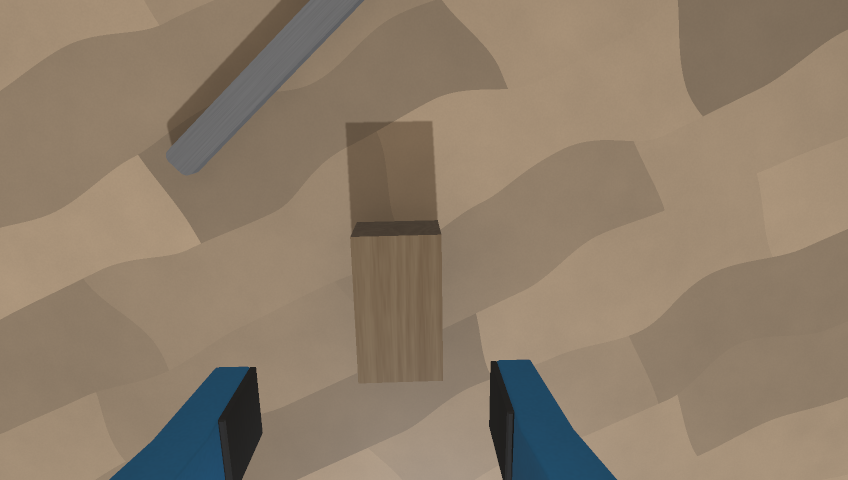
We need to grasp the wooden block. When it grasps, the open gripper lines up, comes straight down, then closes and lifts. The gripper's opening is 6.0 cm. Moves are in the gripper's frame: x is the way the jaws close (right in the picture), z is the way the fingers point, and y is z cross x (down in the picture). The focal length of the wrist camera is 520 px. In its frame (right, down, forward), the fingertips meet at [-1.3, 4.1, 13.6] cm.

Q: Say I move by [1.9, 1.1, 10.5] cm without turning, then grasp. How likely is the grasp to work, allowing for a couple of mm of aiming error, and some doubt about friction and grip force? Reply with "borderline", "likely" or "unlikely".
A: unlikely

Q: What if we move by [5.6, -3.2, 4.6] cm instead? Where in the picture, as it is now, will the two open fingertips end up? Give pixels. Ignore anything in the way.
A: [457, 233] and [635, 230]

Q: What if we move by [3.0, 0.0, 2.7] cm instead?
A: [380, 350] and [571, 345]

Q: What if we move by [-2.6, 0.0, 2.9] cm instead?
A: [200, 351] and [392, 347]

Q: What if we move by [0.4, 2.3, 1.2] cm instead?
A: [293, 446] and [496, 440]
